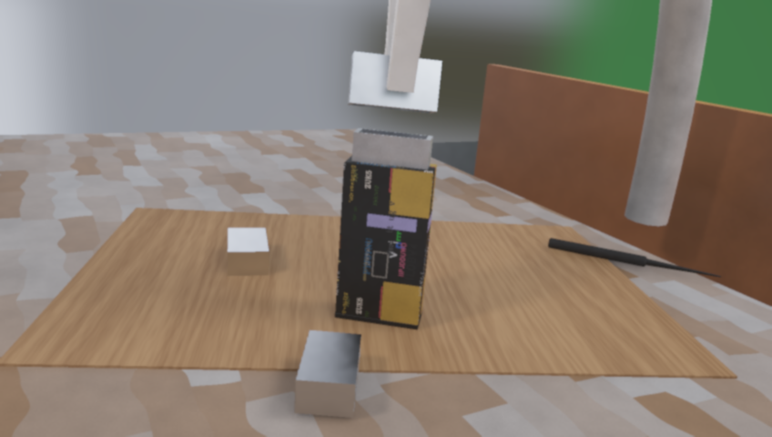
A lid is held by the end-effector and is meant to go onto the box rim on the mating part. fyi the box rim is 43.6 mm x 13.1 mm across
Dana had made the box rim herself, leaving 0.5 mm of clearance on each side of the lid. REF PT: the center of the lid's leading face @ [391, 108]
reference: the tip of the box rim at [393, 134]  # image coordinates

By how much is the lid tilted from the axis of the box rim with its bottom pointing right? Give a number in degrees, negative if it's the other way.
-1
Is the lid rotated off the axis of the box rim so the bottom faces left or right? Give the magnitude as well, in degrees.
1 deg left
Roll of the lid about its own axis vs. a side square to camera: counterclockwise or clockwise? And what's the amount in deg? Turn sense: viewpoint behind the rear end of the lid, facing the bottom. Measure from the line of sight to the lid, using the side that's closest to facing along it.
7 deg counterclockwise
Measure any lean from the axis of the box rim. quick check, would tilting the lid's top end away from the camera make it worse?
yes
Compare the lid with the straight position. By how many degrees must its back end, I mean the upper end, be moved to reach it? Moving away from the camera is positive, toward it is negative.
-12°
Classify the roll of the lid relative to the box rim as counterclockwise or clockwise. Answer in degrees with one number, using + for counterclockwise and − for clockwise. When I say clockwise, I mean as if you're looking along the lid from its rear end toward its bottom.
15
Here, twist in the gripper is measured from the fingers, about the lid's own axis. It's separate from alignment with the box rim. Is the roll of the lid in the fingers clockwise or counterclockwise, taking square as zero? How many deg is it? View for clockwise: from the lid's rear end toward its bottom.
0 deg
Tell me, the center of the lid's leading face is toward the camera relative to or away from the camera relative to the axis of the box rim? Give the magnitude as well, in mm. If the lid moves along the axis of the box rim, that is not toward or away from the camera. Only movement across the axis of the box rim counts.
Unclear from this view: probably between 2.0 mm toward and 11.0 mm away. I'd look again from closer, or from another side.
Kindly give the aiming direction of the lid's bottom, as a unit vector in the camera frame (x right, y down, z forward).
[-0.09, 0.99, 0.10]
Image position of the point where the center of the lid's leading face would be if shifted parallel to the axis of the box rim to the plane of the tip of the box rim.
[389, 133]
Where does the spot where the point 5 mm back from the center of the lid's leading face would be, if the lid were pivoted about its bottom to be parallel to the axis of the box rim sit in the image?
[392, 99]
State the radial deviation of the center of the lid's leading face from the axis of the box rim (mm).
2.3
